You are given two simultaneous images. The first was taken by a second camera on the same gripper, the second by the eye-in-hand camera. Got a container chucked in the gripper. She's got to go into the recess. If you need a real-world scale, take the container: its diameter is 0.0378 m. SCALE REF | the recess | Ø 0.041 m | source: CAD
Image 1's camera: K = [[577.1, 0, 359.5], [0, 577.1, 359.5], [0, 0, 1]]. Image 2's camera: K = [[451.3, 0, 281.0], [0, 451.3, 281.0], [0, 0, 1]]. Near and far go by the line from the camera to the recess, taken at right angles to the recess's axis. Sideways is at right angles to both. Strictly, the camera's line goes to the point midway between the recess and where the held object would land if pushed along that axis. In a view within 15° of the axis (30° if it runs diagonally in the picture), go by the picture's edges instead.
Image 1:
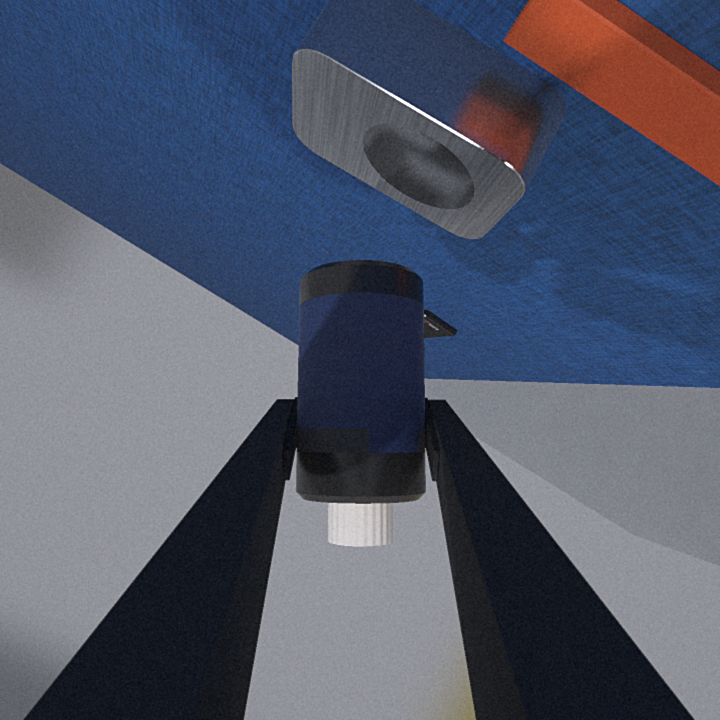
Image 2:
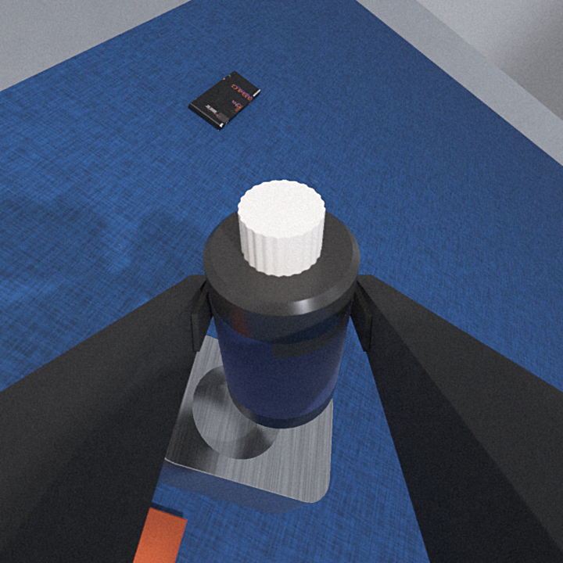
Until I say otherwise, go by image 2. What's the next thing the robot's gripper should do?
Tilt the container's rear end 22° toward the bottom of the picture and 20° to the far side, pivoting on its leading end. Shift the container 4.8 mm to the far side. Then push it straight in.
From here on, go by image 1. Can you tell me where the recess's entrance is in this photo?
(417, 169)
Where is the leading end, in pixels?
(361, 277)
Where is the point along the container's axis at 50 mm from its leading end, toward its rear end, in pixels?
(361, 441)
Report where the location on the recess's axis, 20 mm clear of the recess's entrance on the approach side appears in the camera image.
(388, 219)
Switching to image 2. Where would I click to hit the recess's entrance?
(238, 409)
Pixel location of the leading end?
(281, 378)
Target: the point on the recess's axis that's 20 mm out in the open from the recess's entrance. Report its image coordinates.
(259, 392)
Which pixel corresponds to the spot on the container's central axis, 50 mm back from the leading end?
(281, 289)
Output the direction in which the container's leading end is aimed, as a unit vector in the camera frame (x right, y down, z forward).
[0.00, 0.64, 0.77]
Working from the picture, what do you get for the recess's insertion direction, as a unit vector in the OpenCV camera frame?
[-0.48, 0.53, 0.70]
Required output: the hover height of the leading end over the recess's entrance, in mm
42.7 mm
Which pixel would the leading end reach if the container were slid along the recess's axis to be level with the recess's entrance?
(232, 417)
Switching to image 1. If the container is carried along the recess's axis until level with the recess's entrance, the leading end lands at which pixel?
(425, 166)
